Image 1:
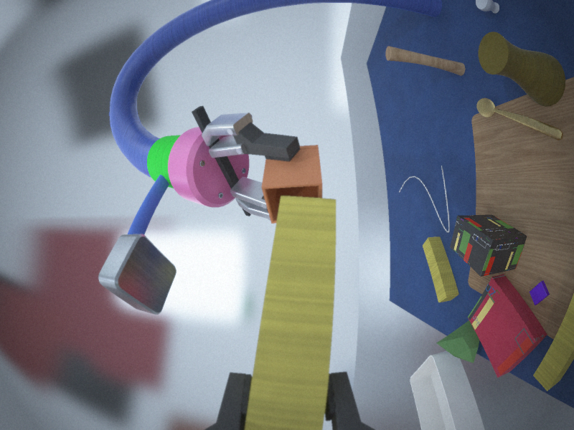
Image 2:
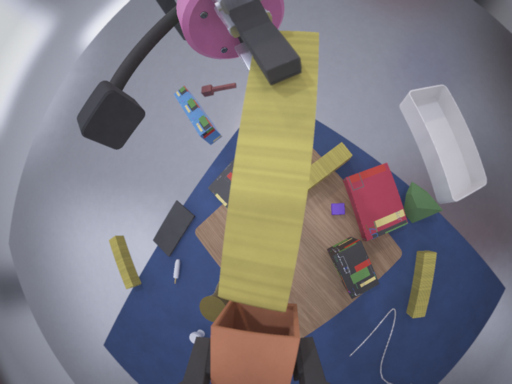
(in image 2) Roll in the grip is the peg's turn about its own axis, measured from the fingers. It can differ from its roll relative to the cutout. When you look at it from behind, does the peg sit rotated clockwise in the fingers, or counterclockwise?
counterclockwise
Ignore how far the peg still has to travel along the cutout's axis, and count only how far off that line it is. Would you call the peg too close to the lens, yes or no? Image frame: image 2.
No
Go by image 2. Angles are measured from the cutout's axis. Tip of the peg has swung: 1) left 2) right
1
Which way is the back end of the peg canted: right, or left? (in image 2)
It's canted right.
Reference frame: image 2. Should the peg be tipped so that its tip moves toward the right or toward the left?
Its tip should move toward the right.
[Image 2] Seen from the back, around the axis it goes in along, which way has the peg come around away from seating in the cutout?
Clockwise
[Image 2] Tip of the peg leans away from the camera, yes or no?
Yes
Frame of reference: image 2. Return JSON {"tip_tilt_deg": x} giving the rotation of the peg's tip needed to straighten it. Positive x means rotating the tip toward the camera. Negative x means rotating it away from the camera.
{"tip_tilt_deg": 6}
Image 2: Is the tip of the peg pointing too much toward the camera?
No
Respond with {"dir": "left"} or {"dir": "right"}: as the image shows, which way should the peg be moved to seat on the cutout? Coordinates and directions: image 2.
{"dir": "right"}
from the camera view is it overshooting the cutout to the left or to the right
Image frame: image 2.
to the left
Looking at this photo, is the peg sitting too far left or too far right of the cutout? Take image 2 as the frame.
It's sitting too far left.
